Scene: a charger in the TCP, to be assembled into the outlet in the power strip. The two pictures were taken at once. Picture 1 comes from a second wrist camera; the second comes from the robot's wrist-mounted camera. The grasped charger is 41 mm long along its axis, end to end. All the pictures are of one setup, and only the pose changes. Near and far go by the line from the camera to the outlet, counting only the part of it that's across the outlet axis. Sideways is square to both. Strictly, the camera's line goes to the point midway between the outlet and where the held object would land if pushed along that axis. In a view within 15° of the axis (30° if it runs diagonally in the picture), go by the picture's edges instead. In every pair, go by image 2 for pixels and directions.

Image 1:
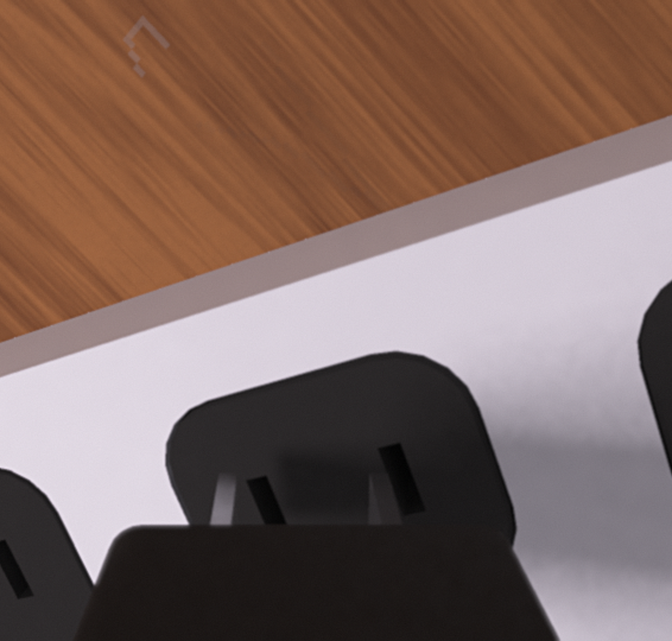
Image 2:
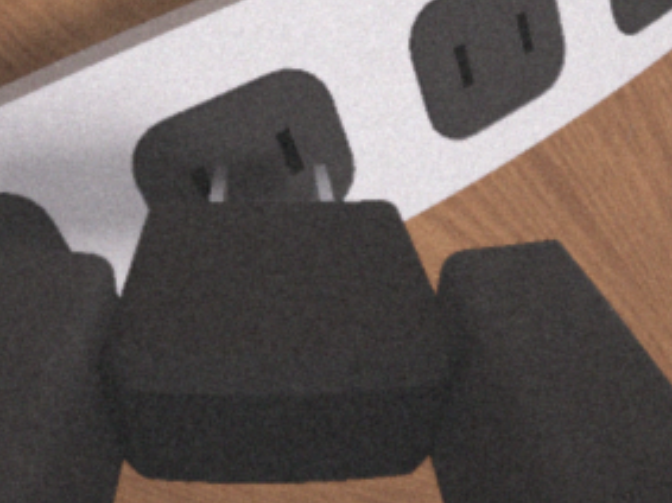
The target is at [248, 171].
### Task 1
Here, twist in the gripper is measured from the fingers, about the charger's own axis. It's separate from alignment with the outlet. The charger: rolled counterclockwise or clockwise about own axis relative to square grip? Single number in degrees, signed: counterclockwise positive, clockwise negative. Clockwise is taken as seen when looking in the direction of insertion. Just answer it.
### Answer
0.0
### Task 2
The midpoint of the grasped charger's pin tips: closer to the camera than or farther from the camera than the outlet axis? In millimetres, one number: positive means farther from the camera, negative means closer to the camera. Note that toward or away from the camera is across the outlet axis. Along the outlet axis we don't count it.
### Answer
2
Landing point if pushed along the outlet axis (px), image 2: [263, 175]

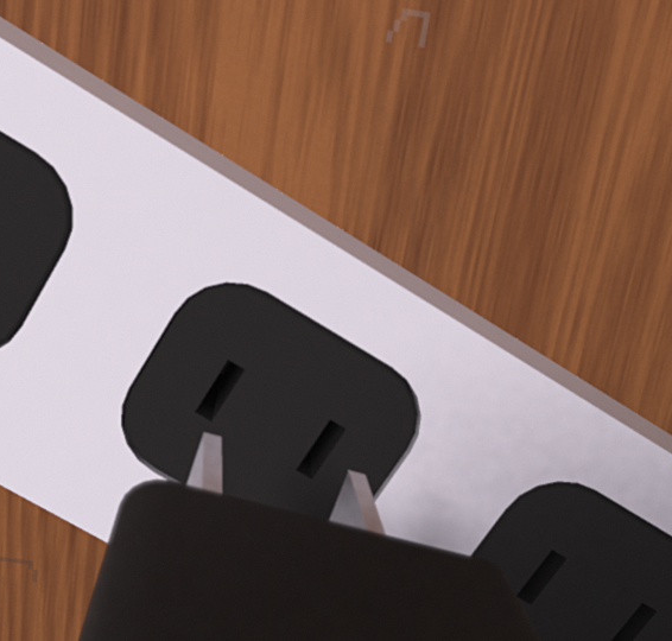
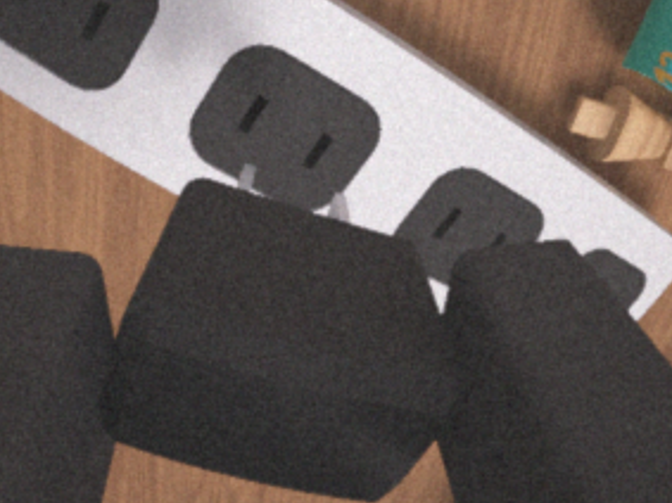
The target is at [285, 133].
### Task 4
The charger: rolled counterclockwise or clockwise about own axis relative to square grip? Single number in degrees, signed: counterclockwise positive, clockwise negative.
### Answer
-18.3
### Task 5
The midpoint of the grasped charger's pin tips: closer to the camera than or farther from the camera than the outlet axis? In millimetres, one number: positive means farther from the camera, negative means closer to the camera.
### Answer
2
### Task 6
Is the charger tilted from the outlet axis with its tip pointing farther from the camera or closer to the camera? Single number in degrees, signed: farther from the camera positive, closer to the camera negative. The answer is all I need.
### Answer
4.4
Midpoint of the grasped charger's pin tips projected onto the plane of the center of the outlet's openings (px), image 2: [282, 142]

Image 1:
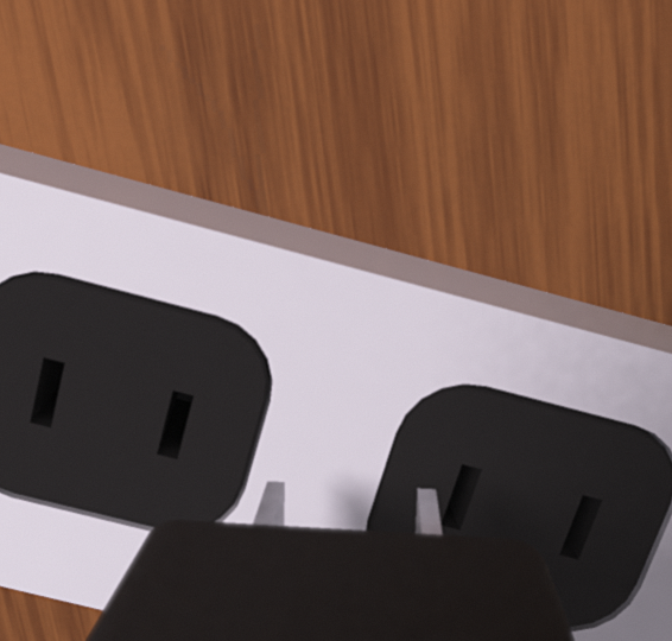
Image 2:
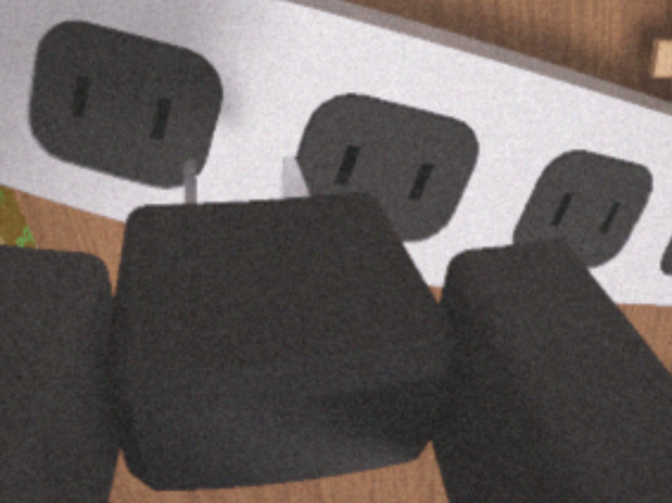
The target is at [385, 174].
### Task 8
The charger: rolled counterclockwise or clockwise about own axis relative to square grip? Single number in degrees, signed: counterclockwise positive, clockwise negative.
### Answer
-0.1
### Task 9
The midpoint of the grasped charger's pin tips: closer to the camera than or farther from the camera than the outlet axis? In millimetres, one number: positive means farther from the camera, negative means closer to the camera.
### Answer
-11
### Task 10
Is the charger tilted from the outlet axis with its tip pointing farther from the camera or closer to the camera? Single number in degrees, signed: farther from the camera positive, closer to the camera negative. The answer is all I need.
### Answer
-3.6
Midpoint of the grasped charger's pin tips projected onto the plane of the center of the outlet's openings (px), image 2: [241, 143]

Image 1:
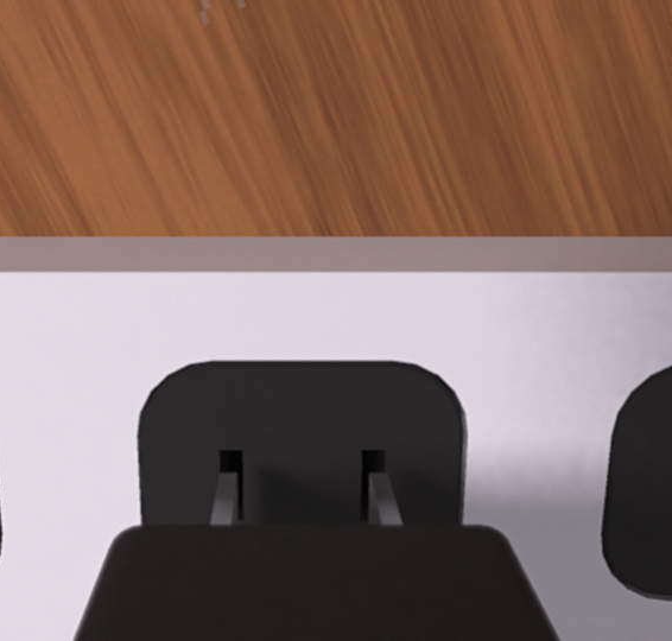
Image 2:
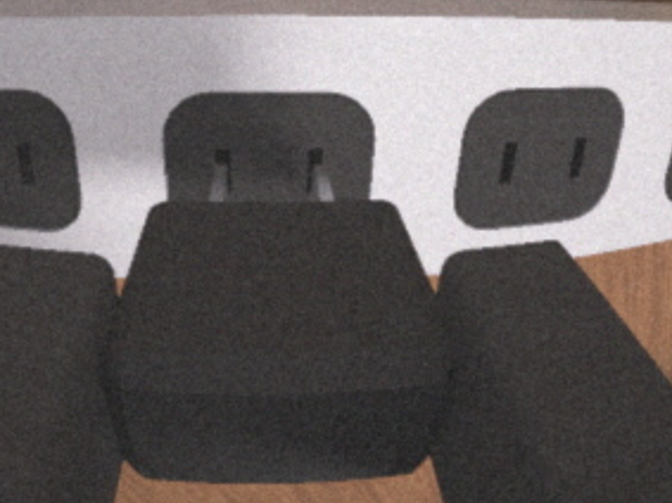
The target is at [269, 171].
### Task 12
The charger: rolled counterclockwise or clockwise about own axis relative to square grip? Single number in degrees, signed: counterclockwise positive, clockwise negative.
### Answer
0.0
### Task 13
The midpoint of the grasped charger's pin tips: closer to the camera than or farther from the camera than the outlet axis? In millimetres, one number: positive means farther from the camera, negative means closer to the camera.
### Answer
0
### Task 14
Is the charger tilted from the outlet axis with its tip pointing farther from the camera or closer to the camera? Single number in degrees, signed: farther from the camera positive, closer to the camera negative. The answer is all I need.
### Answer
0.0
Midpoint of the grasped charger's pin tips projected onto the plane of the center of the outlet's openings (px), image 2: [269, 171]

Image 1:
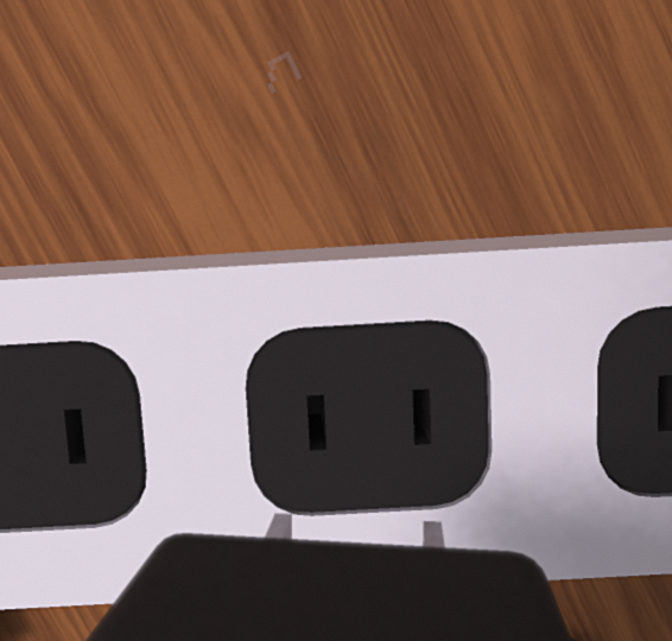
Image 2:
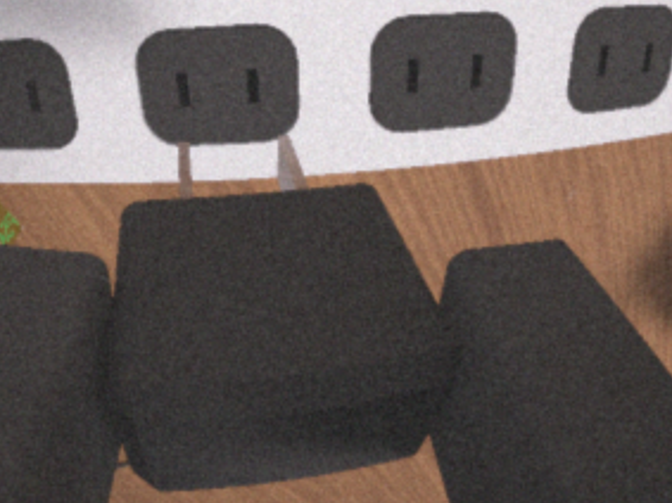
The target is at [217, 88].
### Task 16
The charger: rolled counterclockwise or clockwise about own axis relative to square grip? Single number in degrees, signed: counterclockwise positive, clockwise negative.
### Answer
-0.2
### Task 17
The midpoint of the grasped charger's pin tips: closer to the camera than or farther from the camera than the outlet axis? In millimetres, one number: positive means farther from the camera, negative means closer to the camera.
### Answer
-4
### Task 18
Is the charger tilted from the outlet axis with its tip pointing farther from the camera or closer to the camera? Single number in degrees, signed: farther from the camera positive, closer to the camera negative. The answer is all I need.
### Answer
-1.7
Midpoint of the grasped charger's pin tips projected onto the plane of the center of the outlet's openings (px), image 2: [239, 72]

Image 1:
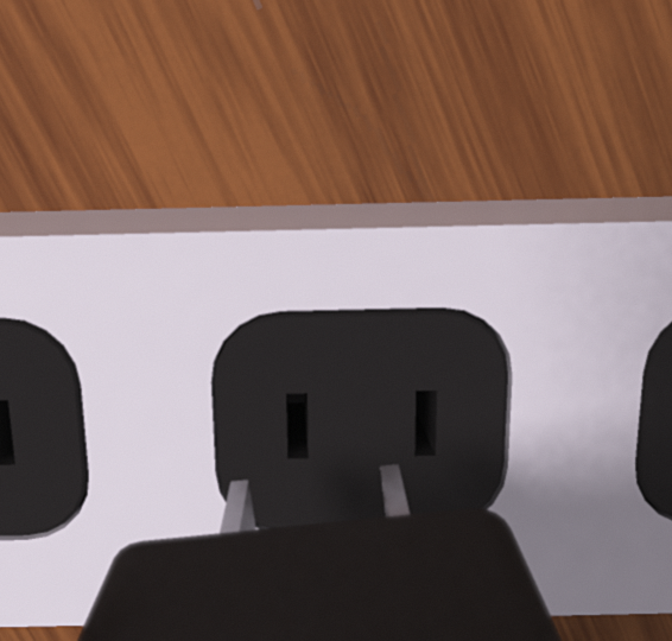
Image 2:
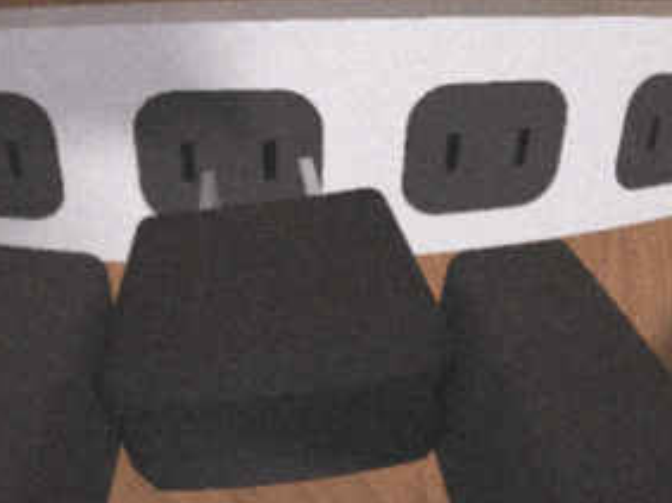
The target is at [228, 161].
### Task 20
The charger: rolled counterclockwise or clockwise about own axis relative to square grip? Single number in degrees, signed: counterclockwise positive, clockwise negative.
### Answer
7.4
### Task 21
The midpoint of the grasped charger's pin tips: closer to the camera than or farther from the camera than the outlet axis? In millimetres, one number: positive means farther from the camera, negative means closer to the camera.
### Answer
-3
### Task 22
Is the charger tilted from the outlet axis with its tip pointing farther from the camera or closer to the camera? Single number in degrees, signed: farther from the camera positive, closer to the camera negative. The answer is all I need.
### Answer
0.2
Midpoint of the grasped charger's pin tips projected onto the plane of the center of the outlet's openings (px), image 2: [259, 147]
